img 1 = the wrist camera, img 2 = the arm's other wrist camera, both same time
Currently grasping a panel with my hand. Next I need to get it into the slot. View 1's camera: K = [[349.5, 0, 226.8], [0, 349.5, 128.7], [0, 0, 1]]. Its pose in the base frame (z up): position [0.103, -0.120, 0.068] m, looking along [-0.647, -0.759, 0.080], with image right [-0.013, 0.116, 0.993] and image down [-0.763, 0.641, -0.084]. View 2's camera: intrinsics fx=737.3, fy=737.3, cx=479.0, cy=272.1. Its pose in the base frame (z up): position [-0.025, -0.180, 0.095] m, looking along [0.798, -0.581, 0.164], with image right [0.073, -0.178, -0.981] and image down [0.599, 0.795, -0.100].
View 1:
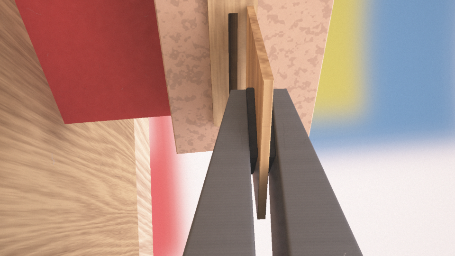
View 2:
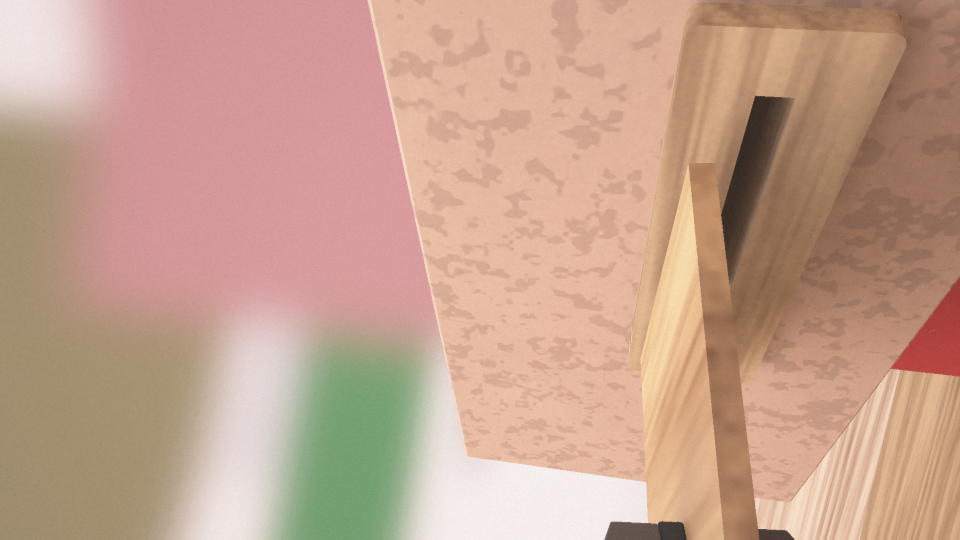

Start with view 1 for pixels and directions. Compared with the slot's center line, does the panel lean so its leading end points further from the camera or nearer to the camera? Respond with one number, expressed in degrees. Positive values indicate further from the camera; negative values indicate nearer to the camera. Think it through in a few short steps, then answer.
If it were straight, the panel would be seen about 31° from end-on
It's seen about 24° from end-on
Its back end leans 31 - 24 = 7° nearer to the camera, so its leading end points further from the camera
Final answer: 7
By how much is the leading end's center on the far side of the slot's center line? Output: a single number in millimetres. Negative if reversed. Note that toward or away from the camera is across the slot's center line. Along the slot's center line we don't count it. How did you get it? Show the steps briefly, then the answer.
View 1: leading end at (249, 63), slot at (233, 68)
View 2: leading end at (669, 280), slot at (726, 251)
Let g be the gap along the axis, d the offset away from view 1's camera, and s the offset to the right in view 1
s ≈ 6.0 mm
In view 1 it looks -0.3 mm out along the axis: 0.52 g + 0.85 d - 0.04 s = -0.3
In view 2 it looks 3.0 mm out along the axis: 0.78 g - 0.63 d + 0.04 s = 3.0
Solving: g = 2.3 mm, d = -1.5 mm
Final answer: -1.5
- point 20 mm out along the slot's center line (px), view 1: (241, 99)
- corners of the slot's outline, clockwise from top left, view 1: (228, 13), (237, 12), (237, 112), (229, 113)
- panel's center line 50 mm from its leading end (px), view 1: (262, 148)
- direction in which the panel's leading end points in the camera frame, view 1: [-0.01, -0.56, 0.83]
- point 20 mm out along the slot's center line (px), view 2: (730, 425)
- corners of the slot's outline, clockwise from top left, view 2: (755, 95), (795, 98), (708, 353), (682, 350)
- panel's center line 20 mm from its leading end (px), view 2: (682, 464)
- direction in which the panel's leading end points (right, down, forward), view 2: [0.07, -0.86, 0.51]
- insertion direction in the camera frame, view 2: [0.18, -0.79, 0.58]
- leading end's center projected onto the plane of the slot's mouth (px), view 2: (670, 263)
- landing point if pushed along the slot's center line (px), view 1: (248, 59)
